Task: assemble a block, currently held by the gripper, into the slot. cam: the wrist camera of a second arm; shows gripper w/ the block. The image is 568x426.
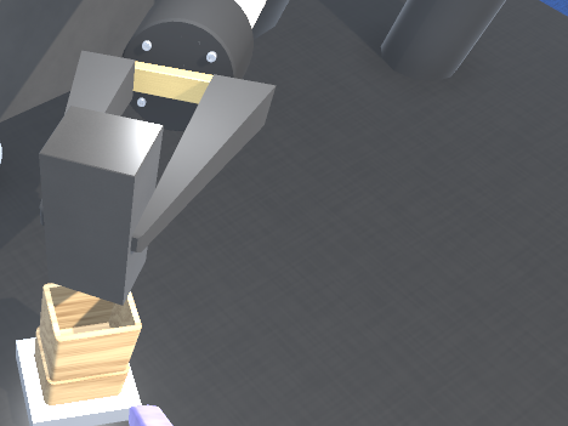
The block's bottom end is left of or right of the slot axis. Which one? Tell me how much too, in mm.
left, 1.1 mm

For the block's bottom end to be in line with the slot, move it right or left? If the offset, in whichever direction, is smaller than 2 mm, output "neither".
neither
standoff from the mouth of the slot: 28.0 mm

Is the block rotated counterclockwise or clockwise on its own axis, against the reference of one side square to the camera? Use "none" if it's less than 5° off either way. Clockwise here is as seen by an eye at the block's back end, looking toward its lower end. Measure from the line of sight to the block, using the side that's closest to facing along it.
clockwise
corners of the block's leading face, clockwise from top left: (73, 239), (145, 261), (122, 306), (48, 282)
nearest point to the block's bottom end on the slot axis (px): (98, 275)

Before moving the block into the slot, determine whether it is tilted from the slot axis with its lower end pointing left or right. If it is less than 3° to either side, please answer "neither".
right

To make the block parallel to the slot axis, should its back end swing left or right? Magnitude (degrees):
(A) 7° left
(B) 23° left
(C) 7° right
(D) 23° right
C
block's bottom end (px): (97, 271)
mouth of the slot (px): (91, 306)

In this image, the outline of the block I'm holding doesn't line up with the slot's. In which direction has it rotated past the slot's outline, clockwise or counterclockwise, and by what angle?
Clockwise, 37°.

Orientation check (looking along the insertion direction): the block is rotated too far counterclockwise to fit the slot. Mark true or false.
False
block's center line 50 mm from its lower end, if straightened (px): (111, 203)
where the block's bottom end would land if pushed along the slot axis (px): (90, 302)

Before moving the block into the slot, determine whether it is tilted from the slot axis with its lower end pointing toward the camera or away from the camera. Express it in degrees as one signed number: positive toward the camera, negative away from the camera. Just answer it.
1
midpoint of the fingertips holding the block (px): (88, 231)

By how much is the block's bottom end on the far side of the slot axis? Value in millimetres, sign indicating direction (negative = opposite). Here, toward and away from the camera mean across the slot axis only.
2.3

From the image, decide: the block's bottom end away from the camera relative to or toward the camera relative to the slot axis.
away
